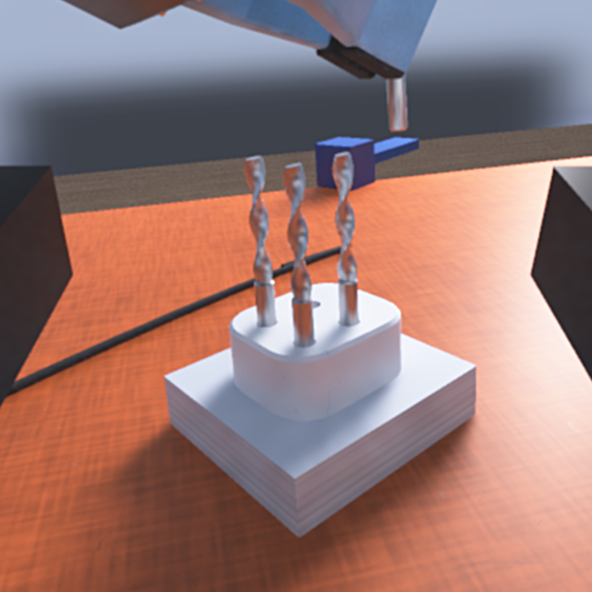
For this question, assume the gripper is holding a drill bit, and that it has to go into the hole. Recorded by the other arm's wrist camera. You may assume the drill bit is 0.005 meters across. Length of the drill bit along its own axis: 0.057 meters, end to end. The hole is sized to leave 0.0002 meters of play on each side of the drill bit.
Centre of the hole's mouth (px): [310, 304]
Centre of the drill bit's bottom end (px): [398, 129]
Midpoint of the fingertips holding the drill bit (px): [399, 32]
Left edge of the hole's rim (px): [300, 304]
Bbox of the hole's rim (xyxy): [300, 300, 320, 308]
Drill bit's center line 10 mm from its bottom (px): [396, 92]
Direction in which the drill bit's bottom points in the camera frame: [0.10, 0.96, 0.26]
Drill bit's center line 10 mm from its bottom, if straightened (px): [397, 92]
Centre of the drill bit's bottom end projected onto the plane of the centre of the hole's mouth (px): [401, 281]

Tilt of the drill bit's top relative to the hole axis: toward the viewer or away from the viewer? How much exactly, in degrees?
0°

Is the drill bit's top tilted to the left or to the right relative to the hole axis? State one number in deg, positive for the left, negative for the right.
+2

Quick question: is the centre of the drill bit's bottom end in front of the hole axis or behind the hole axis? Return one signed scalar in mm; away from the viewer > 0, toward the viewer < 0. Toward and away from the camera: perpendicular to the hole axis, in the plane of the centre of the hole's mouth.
+14.2

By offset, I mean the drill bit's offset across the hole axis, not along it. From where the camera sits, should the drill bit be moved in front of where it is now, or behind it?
in front
